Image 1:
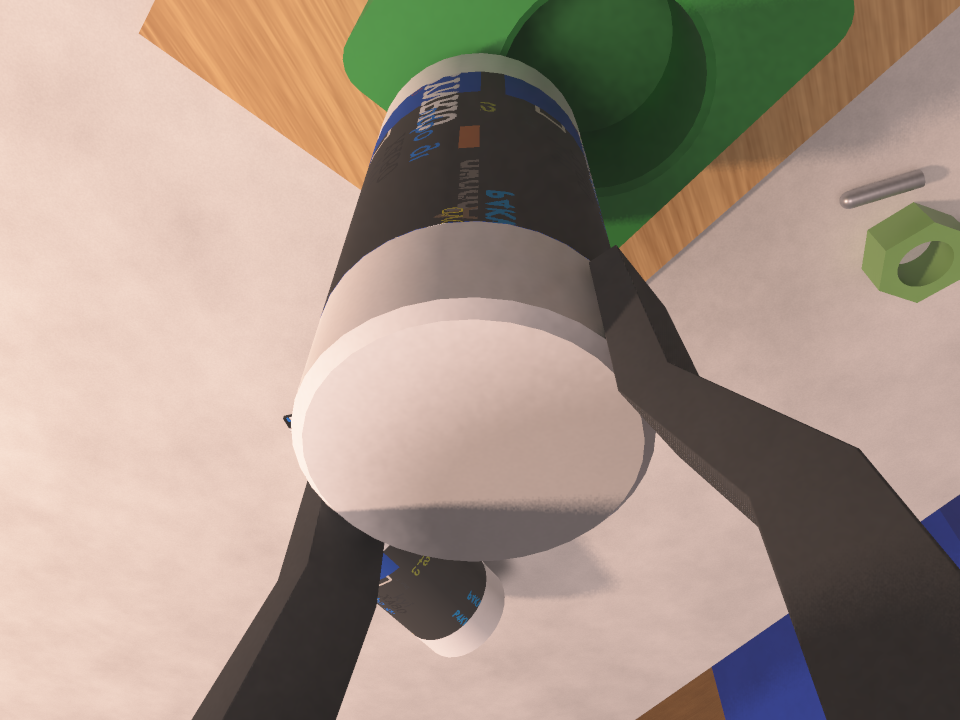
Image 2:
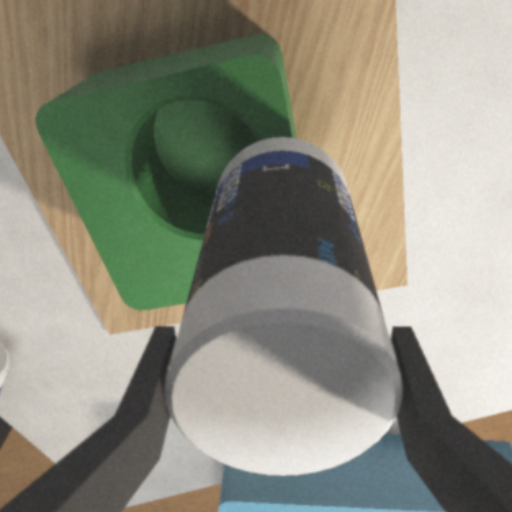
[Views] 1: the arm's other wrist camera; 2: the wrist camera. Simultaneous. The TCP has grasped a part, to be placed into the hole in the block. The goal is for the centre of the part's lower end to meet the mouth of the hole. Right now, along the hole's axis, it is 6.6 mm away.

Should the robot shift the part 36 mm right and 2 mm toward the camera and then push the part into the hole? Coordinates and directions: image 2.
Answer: Not yet. That move goes the wrong way. Shift the part 36 mm left and 2 mm toward the camera. Then push it straight in.
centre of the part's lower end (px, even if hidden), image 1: [479, 155]
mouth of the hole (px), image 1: [603, 95]
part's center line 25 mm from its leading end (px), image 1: [478, 196]
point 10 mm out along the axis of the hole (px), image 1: [608, 108]
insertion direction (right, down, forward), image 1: [0.00, -0.63, 0.78]
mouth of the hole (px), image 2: [198, 174]
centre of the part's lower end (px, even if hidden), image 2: [282, 204]
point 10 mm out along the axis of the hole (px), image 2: [195, 184]
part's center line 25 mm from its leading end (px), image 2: [282, 232]
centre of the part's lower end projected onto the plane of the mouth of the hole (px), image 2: [282, 197]
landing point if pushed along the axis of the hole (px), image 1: [479, 146]
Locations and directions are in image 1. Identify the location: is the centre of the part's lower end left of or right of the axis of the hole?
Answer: left
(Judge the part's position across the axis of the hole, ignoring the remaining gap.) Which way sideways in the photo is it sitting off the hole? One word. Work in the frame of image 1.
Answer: left
